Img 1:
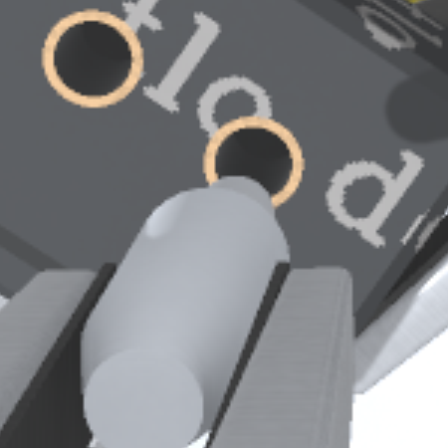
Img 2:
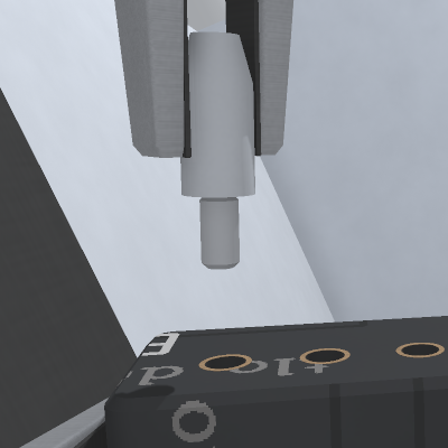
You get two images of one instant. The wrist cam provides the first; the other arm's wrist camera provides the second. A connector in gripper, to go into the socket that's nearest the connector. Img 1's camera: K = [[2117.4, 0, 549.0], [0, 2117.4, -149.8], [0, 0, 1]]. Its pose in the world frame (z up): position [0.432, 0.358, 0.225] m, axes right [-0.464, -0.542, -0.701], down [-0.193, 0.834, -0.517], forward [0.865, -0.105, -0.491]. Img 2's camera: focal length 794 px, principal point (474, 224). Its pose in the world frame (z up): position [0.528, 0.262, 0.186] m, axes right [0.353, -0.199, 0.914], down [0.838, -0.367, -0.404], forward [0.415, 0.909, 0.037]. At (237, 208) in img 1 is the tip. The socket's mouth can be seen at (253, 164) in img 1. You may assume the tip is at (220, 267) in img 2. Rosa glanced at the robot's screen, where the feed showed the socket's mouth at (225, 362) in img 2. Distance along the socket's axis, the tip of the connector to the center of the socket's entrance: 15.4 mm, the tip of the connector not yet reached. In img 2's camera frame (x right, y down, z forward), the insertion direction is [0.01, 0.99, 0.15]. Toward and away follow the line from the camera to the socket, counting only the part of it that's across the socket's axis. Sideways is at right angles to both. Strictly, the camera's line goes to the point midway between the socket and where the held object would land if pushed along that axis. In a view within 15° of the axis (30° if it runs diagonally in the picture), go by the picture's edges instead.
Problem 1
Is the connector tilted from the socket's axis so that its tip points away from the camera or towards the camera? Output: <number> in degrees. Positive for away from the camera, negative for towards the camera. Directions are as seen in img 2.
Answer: -1
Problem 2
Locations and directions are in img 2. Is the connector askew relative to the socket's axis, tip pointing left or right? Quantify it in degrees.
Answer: left, 2 degrees
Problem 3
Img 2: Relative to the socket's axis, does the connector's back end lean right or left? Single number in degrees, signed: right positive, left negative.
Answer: 2
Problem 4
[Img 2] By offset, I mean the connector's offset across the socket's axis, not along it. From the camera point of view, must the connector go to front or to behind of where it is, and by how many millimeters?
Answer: To behind, 1.7 mm
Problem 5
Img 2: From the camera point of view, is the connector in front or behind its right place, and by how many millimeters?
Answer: In front, 1.7 mm
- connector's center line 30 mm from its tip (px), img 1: (157, 376)
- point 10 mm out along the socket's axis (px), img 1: (237, 205)
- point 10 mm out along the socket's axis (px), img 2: (222, 299)
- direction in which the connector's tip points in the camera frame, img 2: [-0.02, 0.99, 0.13]
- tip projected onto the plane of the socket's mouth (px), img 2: (226, 365)
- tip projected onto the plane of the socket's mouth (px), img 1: (262, 145)
